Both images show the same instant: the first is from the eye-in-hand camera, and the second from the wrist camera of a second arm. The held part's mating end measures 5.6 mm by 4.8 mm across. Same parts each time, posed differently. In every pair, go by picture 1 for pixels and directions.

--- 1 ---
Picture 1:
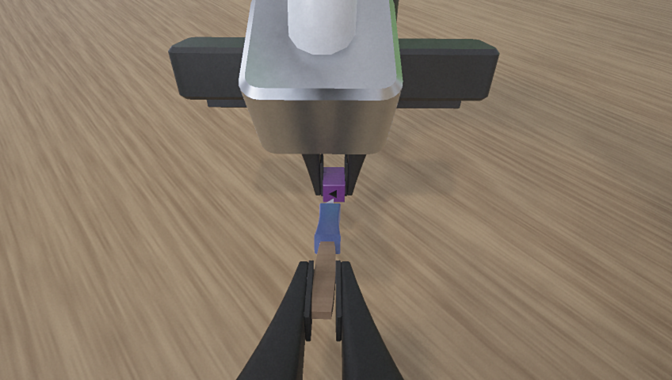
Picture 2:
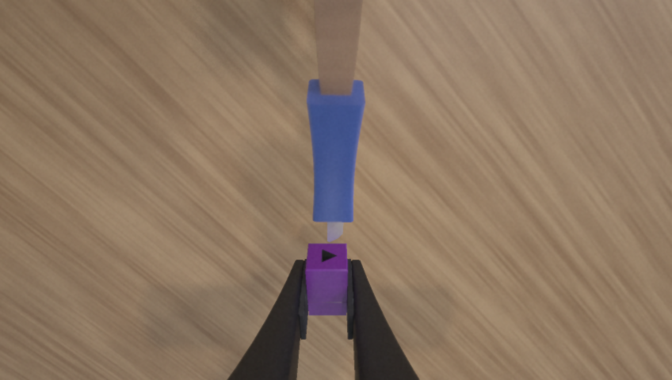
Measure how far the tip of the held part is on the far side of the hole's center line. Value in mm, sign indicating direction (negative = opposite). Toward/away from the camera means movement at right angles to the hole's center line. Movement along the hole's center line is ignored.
1.1
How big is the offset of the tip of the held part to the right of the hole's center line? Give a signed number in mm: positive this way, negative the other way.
-1.8
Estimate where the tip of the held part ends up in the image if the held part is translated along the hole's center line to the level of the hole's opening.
(330, 195)
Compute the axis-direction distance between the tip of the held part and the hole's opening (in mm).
6.7 mm

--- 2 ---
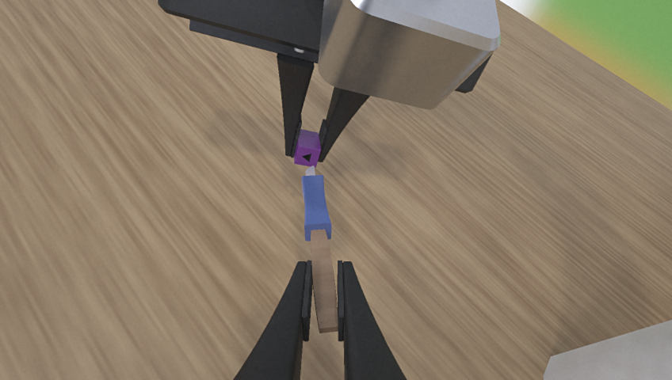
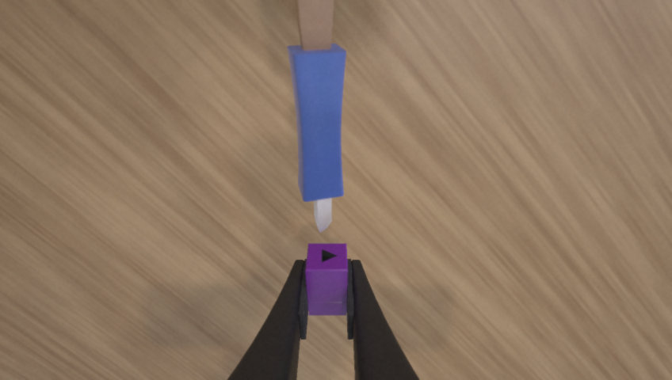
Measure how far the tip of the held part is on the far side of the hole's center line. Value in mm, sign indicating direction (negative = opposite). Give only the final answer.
0.4
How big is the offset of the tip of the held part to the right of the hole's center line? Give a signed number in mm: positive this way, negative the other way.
1.4
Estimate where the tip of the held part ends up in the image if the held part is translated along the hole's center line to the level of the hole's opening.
(309, 157)
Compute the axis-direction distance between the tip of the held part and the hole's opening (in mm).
11.7 mm

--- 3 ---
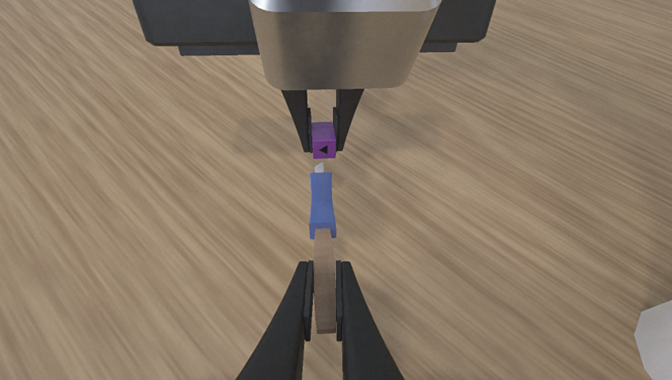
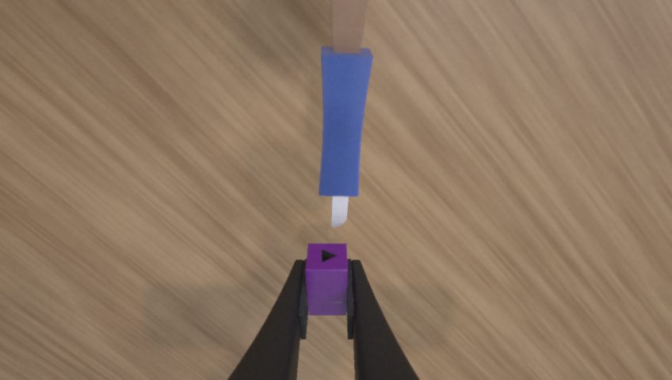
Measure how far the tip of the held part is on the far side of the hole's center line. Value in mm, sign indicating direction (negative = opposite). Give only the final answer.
2.6
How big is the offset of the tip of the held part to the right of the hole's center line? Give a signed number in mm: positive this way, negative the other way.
-3.2
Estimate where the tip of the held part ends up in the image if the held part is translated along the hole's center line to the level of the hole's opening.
(319, 154)
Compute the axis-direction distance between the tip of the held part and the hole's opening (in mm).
10.6 mm

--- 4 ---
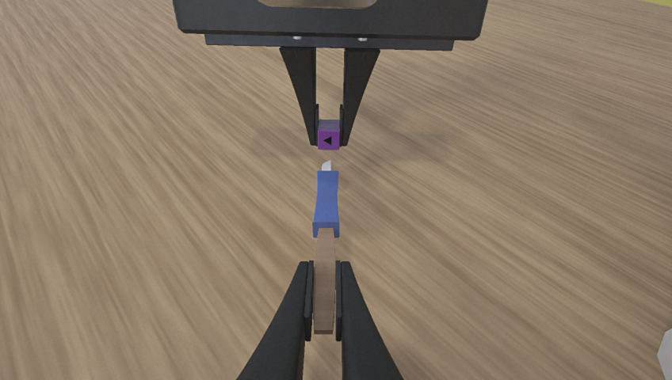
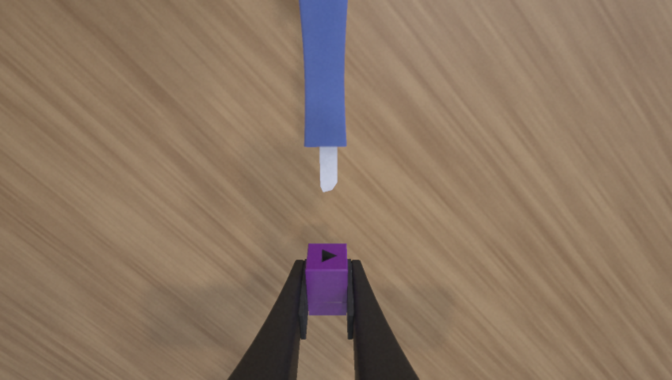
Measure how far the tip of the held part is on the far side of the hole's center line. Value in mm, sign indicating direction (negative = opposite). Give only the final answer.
3.8
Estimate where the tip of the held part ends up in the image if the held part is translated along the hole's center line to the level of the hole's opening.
(328, 146)
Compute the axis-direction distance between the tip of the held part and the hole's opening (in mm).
23.6 mm

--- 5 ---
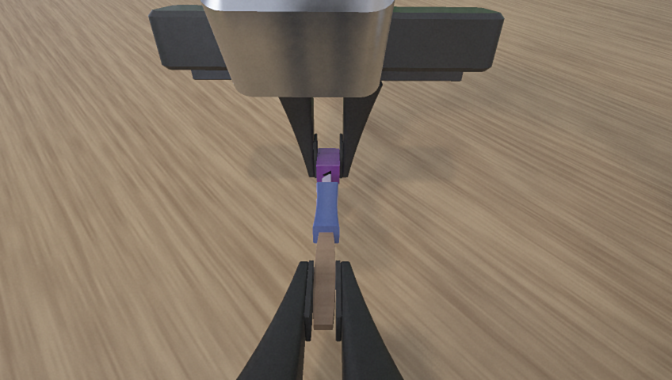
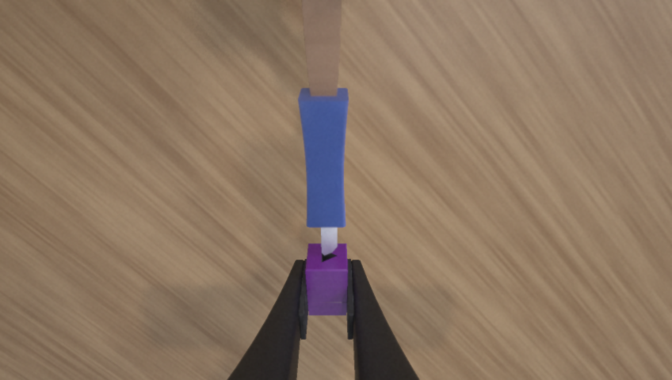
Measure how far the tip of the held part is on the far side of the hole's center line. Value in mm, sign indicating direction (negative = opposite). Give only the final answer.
0.0
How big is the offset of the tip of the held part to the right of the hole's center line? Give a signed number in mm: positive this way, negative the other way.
-0.1
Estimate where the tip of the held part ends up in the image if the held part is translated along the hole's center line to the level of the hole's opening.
(328, 174)
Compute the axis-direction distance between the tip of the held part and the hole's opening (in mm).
1.7 mm

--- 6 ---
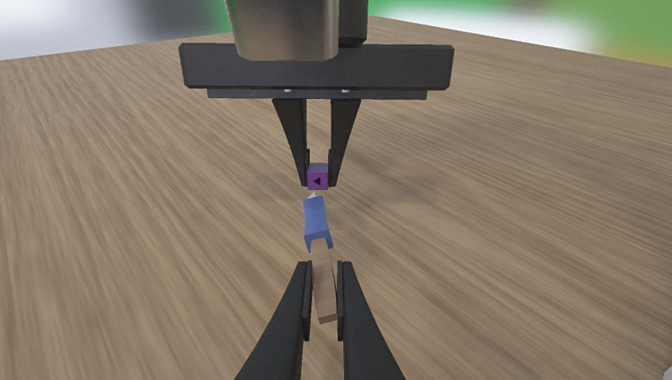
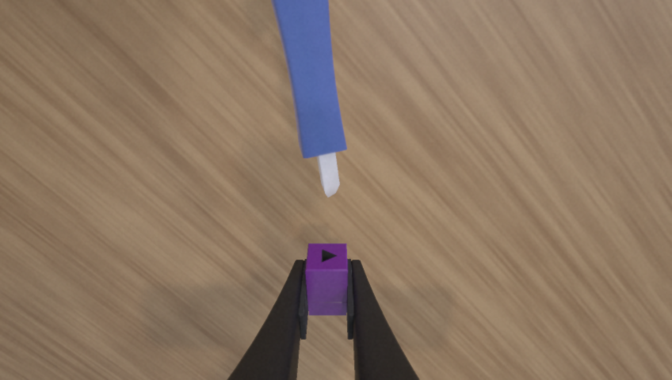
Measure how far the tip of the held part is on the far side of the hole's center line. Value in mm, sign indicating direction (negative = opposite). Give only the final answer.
0.3
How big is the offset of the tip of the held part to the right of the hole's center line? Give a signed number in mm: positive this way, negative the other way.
-1.2
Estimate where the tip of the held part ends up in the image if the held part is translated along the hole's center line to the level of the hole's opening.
(315, 181)
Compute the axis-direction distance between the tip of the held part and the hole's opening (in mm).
24.7 mm
